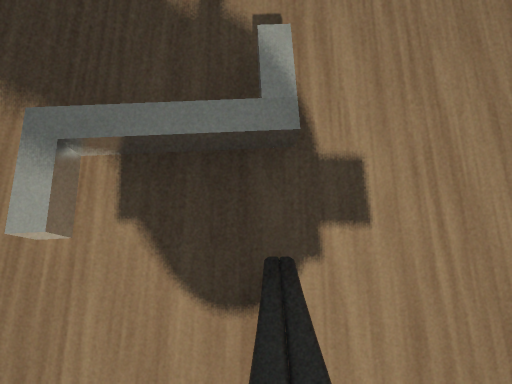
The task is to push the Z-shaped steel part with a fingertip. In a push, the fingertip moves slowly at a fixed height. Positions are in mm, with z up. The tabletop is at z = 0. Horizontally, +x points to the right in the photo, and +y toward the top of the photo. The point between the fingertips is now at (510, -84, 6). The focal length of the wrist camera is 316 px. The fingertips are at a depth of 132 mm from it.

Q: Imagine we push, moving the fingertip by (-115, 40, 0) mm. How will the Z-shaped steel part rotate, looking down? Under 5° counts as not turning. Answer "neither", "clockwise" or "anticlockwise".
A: clockwise

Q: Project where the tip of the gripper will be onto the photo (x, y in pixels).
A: (22, 169)

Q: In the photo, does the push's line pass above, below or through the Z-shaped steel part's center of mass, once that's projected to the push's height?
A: Below it
